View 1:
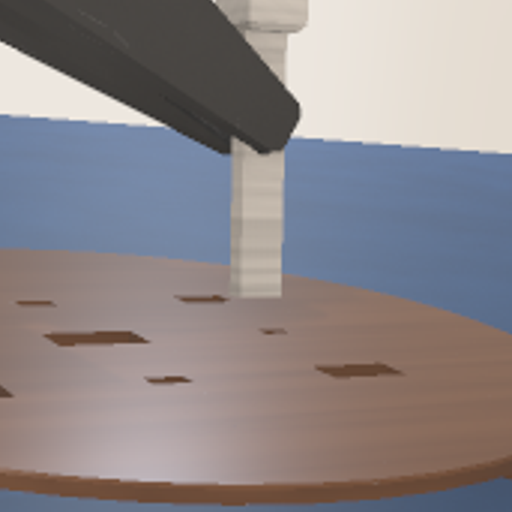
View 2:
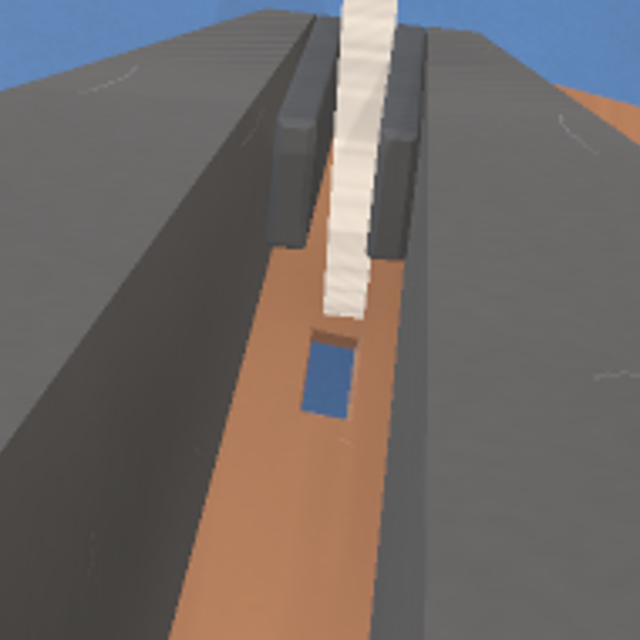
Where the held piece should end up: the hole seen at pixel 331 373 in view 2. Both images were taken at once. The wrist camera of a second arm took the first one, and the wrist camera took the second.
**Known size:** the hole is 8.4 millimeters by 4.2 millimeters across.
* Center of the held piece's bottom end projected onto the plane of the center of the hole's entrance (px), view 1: (254, 298)
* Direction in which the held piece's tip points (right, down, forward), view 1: [-0.01, 0.99, 0.12]
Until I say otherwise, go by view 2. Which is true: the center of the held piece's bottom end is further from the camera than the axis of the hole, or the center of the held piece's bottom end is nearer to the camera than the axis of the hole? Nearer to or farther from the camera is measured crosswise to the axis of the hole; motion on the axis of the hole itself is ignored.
Further
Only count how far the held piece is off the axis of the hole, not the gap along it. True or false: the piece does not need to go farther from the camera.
True
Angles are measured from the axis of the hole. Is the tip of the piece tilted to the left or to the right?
The tip is tilted to the right.
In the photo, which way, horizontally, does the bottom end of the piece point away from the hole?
Right
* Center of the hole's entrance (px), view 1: (202, 299)
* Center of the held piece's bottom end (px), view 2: (348, 280)
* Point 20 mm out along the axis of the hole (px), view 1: (213, 178)
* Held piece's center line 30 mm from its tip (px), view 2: (367, 57)
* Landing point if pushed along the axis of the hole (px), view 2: (347, 283)
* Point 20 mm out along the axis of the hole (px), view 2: (381, 249)
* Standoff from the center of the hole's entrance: 0.000 m
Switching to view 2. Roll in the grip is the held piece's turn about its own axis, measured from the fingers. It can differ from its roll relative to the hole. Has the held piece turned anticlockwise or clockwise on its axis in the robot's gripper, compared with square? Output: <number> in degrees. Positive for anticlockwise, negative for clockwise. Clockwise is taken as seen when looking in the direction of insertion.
0
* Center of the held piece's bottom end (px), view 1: (255, 295)
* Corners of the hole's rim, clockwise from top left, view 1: (174, 297), (218, 296), (231, 301), (186, 302)
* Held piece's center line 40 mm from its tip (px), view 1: (260, 52)
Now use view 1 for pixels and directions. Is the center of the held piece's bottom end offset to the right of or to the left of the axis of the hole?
Right
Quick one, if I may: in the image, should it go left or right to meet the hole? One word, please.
left
